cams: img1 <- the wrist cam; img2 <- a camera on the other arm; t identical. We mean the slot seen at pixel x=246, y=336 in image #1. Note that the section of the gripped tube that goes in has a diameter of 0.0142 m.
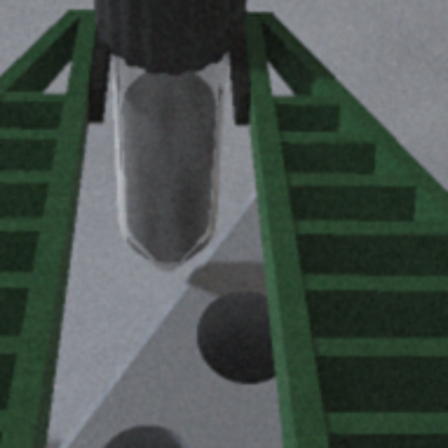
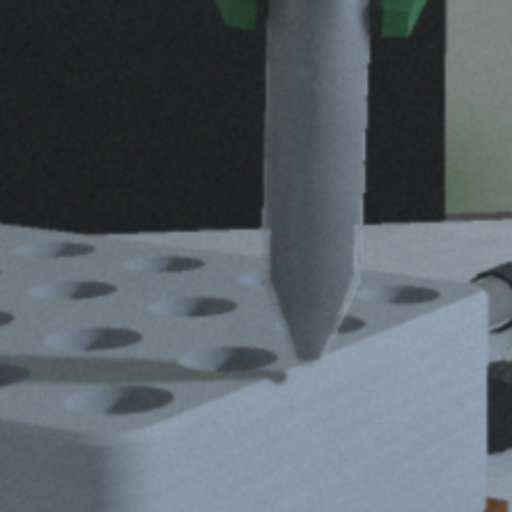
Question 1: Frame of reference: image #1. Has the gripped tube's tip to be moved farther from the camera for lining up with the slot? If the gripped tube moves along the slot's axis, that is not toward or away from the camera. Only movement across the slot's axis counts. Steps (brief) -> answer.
Image #1: tip at [167, 262], slot at [246, 336]
Image #2: tip at [308, 364], slot at [228, 358]
Let g be the gap along the axis, d the offset away from image #1's camera, and s the offset to the right in image #1
s ≈ -13.2 mm
In image #1 it looks 8.1 mm out along the axis: 0.44 g + 0.89 d + 0.07 s = 8.1
In image #2 it looks -1.2 mm out along the axis: 0.97 g - 0.25 d + 0.04 s = -1.2
Solving: g = 1.7 mm, d = 9.3 mm
Final answer: no

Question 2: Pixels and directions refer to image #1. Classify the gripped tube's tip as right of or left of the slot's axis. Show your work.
Tip at [167, 262], slot at [246, 336]
Gap along the axis ≈ 1.8 mm
Pushed straight in, it lands at [166, 268]
Its miss has a component of 88.0 px left
Scale that way ≈ 6.69 px/mm
Offset = 88.0 / 6.69 = 13.2 mm
Final answer: left
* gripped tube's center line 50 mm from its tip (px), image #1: [169, 58]
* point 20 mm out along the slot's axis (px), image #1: [259, 269]
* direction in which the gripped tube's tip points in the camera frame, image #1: [-0.03, 0.65, 0.76]
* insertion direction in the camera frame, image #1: [-0.06, 0.65, 0.76]
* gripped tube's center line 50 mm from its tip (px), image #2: [318, 29]
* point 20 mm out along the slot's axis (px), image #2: [226, 231]
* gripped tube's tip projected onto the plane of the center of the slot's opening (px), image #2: [308, 375]

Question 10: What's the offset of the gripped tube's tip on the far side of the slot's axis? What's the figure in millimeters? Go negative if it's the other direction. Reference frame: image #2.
-10.9

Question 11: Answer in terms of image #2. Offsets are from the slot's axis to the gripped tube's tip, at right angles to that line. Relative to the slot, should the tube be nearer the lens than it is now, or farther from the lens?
Farther
